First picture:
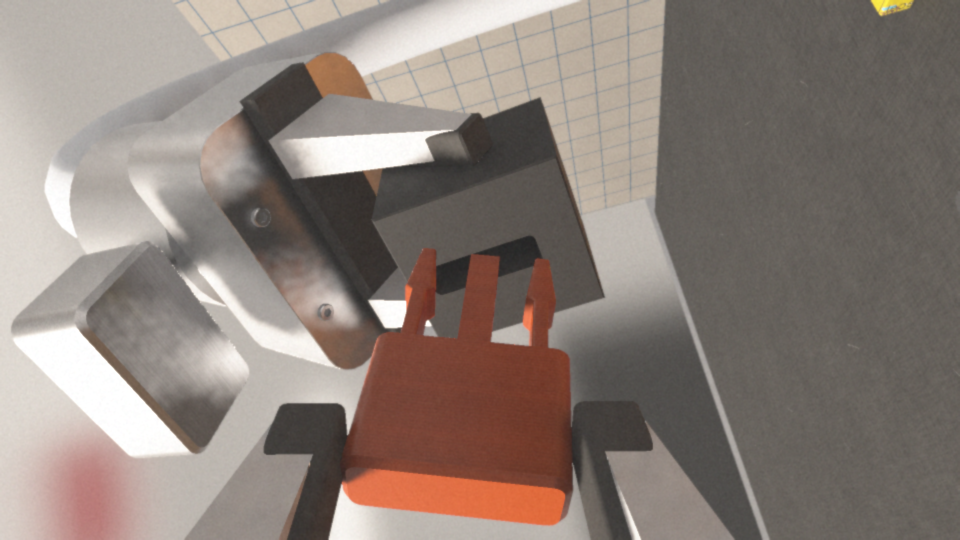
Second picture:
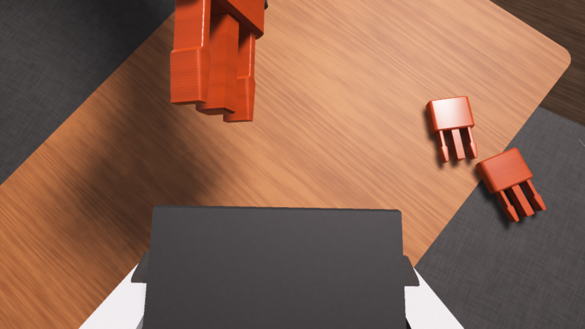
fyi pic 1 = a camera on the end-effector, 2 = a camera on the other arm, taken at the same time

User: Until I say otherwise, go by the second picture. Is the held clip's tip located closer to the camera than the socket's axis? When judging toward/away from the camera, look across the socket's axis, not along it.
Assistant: No
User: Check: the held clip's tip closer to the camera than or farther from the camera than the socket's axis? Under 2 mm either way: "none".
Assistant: Farther
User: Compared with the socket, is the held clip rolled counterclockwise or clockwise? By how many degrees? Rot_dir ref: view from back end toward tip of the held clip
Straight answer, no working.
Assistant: Clockwise, 23.8 degrees
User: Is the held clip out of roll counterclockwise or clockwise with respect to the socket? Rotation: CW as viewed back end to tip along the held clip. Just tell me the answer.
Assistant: Clockwise
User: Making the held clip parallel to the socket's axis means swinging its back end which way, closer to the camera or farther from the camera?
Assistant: Farther
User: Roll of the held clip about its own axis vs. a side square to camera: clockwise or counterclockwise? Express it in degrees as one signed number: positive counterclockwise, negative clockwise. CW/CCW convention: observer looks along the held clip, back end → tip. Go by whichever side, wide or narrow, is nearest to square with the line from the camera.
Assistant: -33.3
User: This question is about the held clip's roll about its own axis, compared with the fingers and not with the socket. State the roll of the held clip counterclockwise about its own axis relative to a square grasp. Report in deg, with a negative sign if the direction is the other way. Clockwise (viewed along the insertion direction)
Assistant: -1.8
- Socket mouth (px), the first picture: [484, 266]
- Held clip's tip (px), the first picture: [484, 270]
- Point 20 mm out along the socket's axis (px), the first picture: [487, 325]
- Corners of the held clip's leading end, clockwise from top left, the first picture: [422, 247], [549, 259], [544, 291], [422, 280]
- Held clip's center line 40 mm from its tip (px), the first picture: [458, 461]
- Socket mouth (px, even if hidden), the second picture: [279, 215]
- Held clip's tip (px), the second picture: [215, 112]
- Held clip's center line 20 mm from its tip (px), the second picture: [219, 26]
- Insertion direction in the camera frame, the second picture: [-0.02, 0.98, -0.20]
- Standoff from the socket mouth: 23.0 mm
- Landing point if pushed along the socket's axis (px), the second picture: [209, 216]
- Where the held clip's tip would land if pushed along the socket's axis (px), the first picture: [481, 204]
